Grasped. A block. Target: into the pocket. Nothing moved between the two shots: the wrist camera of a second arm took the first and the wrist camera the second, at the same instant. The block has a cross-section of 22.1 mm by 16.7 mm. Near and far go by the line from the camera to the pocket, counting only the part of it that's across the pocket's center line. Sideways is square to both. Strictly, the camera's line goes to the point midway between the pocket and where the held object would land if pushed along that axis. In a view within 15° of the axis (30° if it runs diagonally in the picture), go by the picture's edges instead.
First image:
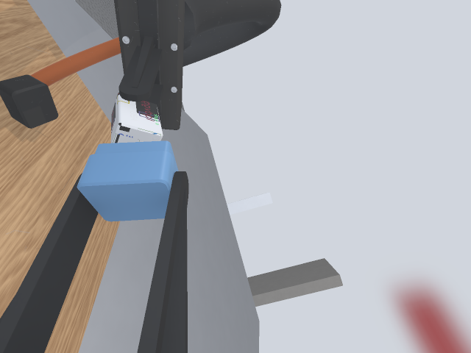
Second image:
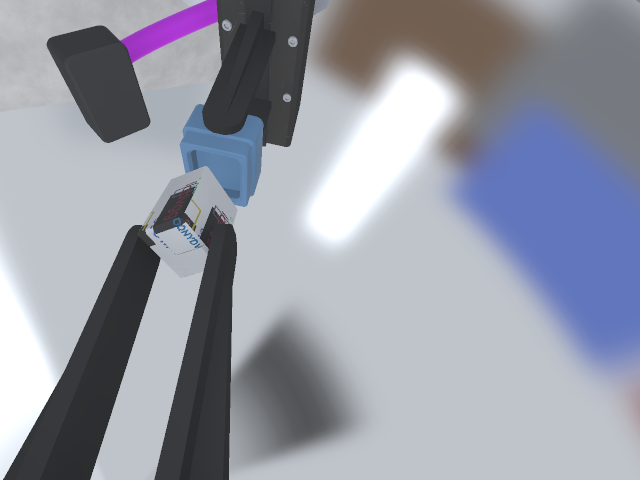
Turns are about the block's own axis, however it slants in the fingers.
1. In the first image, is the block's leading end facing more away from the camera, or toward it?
toward
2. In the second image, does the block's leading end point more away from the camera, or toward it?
away
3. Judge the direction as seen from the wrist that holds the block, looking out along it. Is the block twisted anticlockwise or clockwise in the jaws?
anticlockwise
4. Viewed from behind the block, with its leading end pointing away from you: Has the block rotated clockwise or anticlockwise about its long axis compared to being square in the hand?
anticlockwise
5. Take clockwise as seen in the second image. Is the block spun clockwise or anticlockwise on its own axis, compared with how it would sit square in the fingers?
anticlockwise
